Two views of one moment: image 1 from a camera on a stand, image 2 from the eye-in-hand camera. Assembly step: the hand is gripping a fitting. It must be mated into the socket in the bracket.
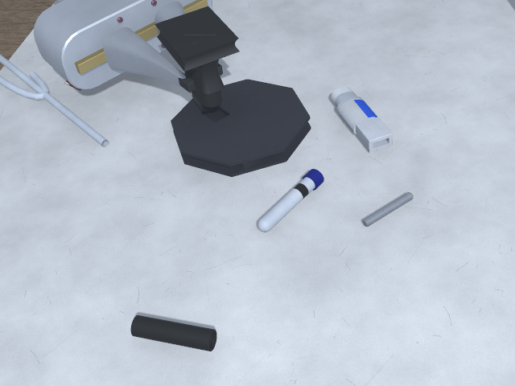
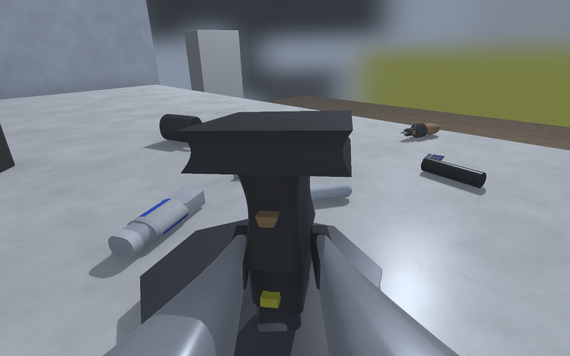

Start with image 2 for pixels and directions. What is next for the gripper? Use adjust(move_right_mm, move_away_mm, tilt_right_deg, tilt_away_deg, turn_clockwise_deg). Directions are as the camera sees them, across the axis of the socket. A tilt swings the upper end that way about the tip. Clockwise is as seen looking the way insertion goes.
adjust(-3.4, 5.0, 0, -6, -11)

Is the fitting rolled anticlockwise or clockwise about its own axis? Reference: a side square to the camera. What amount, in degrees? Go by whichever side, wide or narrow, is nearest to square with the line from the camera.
clockwise, 12°

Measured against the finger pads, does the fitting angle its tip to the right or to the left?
right

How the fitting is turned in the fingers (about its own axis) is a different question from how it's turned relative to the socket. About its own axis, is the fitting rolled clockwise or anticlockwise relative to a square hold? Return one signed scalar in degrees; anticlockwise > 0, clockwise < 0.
-11

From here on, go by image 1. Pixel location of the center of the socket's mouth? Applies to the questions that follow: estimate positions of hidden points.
(214, 112)

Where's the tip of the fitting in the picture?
(205, 101)

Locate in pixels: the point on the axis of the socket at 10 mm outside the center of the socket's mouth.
(212, 102)

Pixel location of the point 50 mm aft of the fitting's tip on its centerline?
(198, 49)

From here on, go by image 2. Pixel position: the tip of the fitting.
(286, 294)

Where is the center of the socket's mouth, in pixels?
(278, 307)

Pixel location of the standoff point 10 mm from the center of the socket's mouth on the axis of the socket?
(277, 287)

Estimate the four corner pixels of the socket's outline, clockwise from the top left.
(260, 288), (296, 287), (299, 328), (256, 330)

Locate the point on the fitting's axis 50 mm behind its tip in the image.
(281, 166)

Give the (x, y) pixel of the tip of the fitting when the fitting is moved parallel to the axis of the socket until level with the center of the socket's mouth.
(287, 316)

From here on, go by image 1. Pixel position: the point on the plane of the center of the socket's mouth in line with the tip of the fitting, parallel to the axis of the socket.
(207, 111)

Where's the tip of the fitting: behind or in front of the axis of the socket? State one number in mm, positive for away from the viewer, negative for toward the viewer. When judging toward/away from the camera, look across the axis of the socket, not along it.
+2.6

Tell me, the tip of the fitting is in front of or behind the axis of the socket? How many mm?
behind, 2.6 mm
